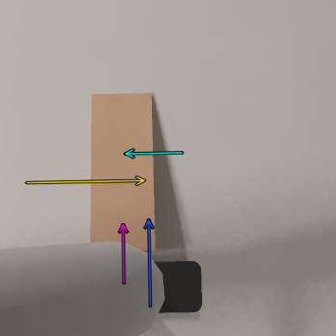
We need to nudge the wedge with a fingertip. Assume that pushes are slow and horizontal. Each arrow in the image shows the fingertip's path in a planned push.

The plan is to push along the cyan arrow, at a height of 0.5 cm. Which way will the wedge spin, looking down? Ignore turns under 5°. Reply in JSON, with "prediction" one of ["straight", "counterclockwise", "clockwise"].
{"prediction": "counterclockwise"}
